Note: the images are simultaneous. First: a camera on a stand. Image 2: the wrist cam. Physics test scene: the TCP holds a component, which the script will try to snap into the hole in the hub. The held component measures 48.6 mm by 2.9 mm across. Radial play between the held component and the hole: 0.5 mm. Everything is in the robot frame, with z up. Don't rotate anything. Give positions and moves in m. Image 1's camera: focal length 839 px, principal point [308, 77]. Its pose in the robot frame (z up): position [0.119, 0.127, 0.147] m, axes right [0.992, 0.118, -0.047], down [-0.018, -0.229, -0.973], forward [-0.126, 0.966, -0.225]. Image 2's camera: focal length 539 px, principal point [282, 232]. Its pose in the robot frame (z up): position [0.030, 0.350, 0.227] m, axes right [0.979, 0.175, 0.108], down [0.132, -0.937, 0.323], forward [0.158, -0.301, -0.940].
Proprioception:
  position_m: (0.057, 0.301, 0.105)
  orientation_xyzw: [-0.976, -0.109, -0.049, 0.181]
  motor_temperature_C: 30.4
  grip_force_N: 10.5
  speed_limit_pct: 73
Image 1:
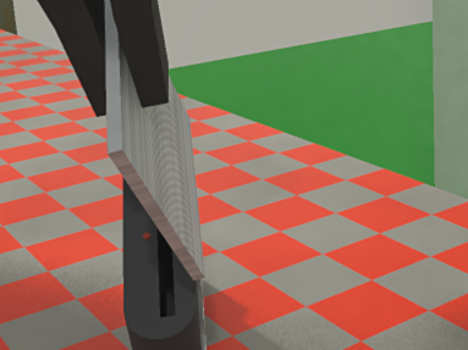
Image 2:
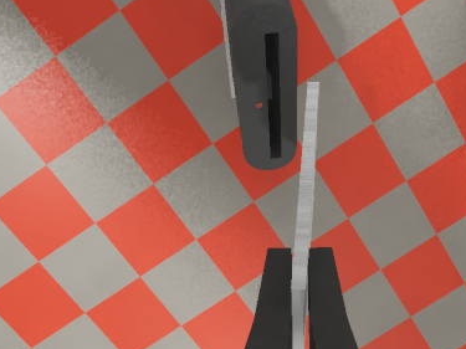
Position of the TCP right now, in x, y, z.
(0.057, 0.301, 0.105)
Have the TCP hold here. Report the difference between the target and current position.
(0.000, 0.000, 0.000)
